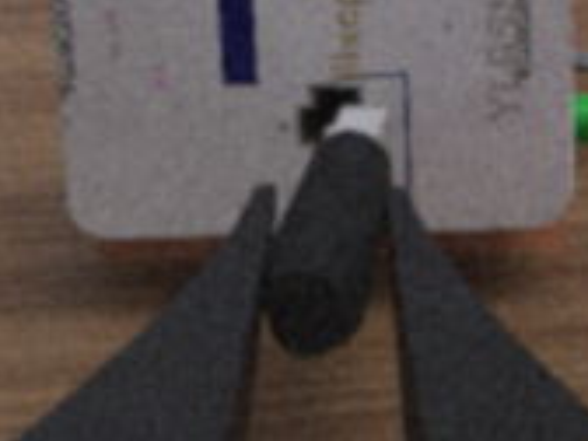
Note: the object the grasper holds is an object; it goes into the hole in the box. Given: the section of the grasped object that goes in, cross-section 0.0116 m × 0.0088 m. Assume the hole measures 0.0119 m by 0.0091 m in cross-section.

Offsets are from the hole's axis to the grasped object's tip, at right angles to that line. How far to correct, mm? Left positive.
4 mm
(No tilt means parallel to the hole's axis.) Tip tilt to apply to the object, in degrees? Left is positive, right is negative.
+5.5°
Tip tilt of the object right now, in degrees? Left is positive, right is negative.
-5.5°
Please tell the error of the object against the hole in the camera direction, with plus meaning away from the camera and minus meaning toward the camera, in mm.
+1 mm
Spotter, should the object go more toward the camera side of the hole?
Yes
